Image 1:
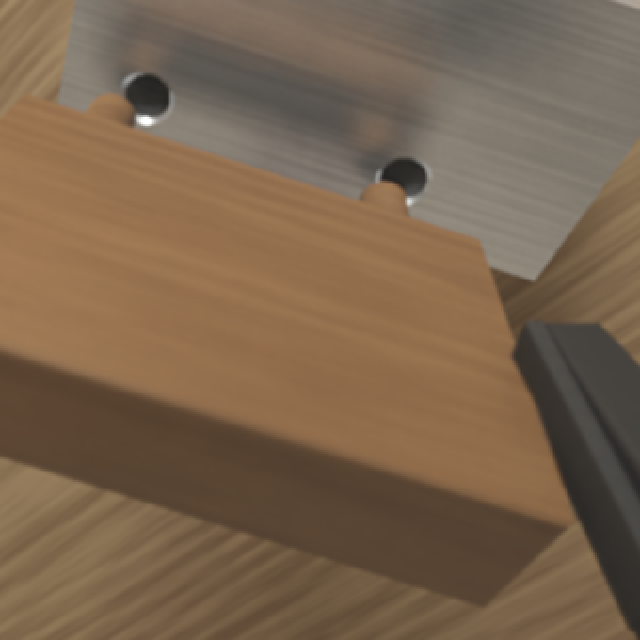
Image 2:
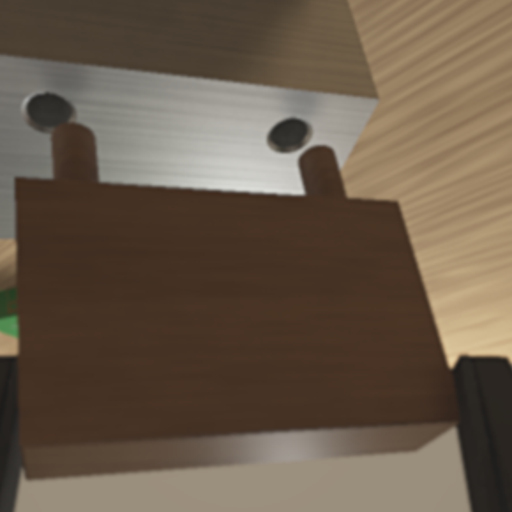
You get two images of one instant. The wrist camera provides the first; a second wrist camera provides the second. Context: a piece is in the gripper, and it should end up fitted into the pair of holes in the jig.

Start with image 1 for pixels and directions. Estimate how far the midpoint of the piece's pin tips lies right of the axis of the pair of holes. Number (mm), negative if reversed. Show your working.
Leading end at (248, 157), pair of holes at (275, 140)
Gap along the axis ≈ 6.0 mm
Pushed straight in, it lands at (252, 140)
Its miss has a component of 23.3 px left
Scale that way ≈ 6.15 px/mm
Offset = 23.3 / 6.15 = 3.8 mm
Answer: -3.8

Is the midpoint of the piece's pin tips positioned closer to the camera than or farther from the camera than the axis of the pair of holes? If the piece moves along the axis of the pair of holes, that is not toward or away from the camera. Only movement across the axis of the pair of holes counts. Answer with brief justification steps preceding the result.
Image 1: leading end at (248, 157), pair of holes at (275, 140)
Image 2: leading end at (201, 147), pair of holes at (176, 125)
Let g be the gap along the axis, d the offset away from image 1's camera, and s the offset to the right in image 1
s ≈ -3.8 mm
In image 1 it looks 3.2 mm out along the axis: 0.45 g + 0.89 d + 0.03 s = 3.2
In image 2 it looks 4.1 mm out along the axis: 0.7 g - 0.71 d - 0.09 s = 4.1
Solving: g = 6.0 mm, d = 0.7 mm
Answer: Farther

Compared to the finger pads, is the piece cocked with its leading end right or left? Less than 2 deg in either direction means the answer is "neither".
Right

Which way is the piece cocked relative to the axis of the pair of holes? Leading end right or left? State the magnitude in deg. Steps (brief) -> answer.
Leading end at (248, 157)
50 mm back along its center line: (196, 404)
If it were straight, that would be at (196, 404)
The difference has a component of 0.0 px right
At about 10.63 px/mm, that's 0.0 / 10.63 = 0.0 mm
Its rear end leans asin(0.0 / 50) = 0° that way
Answer: 0 deg

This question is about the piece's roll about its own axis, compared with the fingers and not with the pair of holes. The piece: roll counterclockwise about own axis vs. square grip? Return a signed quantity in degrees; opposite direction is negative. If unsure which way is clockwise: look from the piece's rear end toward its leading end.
-15
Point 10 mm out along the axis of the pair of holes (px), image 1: (271, 169)
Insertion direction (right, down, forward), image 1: [0.15, -0.53, 0.83]
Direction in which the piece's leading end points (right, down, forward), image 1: [0.15, -0.53, 0.83]
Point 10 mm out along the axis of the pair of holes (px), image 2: (183, 168)
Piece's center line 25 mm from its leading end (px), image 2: (221, 265)
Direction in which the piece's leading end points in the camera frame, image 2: [-0.15, -0.91, 0.38]
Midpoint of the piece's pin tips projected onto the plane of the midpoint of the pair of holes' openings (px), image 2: (197, 121)

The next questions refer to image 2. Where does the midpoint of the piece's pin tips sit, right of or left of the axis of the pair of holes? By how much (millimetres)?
3.8 mm right
